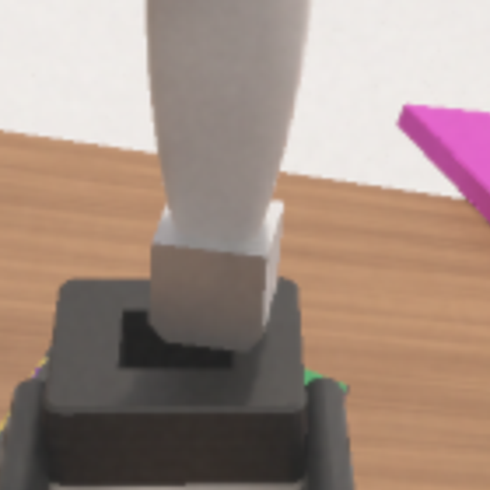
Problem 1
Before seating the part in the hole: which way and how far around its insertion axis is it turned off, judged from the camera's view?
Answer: clockwise 9°

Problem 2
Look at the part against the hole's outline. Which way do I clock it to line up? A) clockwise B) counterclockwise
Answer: B

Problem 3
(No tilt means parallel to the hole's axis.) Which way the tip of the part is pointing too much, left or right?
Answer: It points too much to the left.

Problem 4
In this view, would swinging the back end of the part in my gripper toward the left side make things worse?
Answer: No

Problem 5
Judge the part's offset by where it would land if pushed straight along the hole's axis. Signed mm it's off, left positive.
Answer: -2.9 mm

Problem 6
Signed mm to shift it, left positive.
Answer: 2.9 mm

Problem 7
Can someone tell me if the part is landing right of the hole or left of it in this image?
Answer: It's landing right of it.
